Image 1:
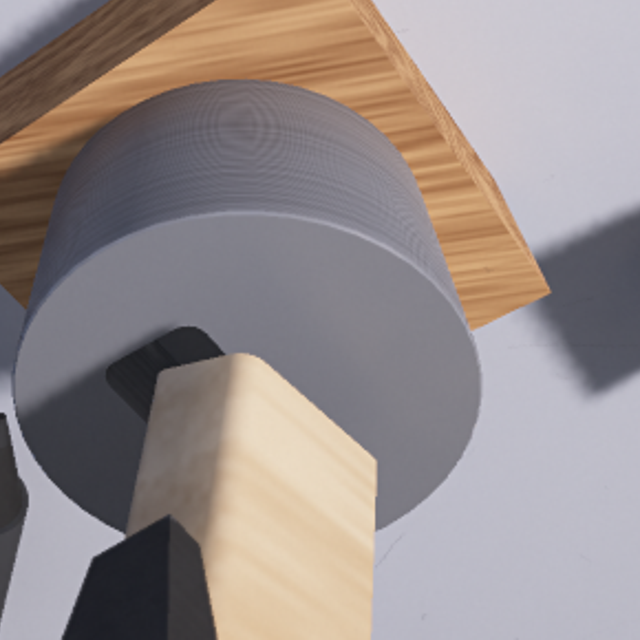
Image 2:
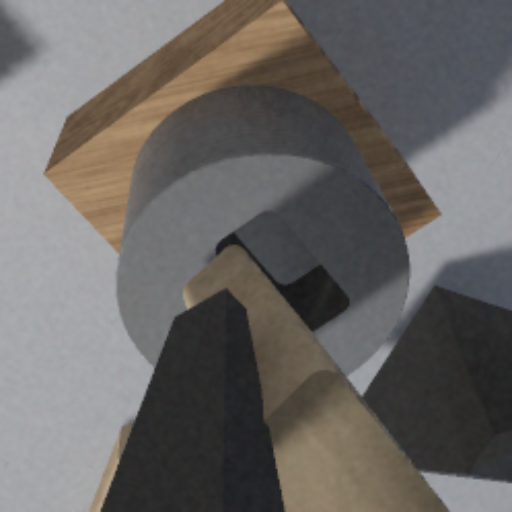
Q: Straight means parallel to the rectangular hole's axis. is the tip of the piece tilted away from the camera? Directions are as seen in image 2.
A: yes
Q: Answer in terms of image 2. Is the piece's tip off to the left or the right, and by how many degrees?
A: The left, 11°
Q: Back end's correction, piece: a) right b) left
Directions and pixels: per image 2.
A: b
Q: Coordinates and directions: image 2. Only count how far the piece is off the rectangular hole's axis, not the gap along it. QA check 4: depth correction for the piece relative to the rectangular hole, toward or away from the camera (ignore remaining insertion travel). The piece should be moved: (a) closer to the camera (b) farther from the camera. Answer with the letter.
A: a
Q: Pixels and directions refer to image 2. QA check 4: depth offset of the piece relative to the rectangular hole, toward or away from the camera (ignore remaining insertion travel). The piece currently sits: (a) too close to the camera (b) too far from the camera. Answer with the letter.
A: b
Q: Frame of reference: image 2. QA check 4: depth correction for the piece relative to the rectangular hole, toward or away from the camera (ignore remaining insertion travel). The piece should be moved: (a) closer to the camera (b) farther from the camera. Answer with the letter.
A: a
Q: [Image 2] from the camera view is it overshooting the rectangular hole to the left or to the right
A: to the left
